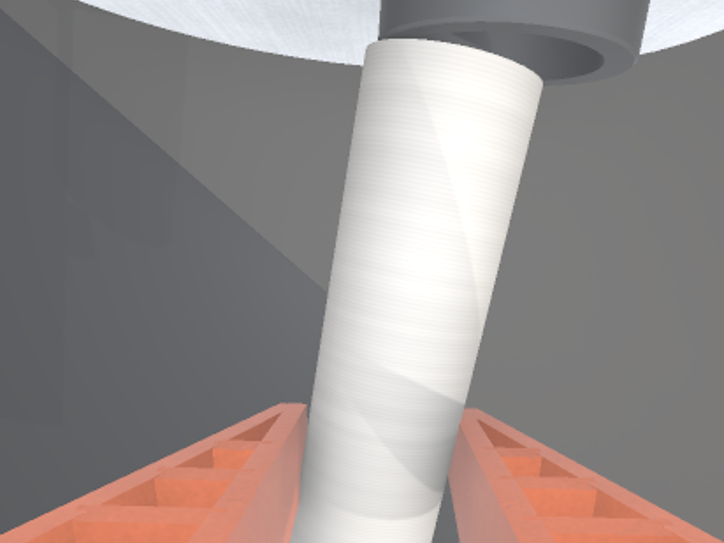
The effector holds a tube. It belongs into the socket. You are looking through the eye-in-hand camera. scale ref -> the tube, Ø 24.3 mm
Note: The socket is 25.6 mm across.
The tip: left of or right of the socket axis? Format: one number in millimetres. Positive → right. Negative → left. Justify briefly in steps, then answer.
Tip at [453, 70], socket at [503, 59]
Gap along the axis ≈ 1.4 mm
Pushed straight in, it lands at [455, 58]
Its miss has a component of 48.8 px left
Scale that way ≈ 7.54 px/mm
Offset = 48.8 / 7.54 = 6.5 mm
=> -6.5
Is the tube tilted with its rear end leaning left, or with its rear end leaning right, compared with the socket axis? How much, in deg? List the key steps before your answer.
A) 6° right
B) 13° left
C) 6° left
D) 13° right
Tip at [453, 70]
50 mm back along its center line: [385, 416]
If it were straight, that would be at [416, 418]
The difference has a component of 31.0 px left
At about 6.11 px/mm, that's 31.0 / 6.11 = 5.1 mm
Its rear end leans asin(5.1 / 50) = 6° that way, so its tip points right
=> C
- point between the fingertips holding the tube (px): [378, 436]
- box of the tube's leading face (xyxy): [366, 38, 542, 95]
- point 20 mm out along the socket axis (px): [482, 220]
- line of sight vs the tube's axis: 78°
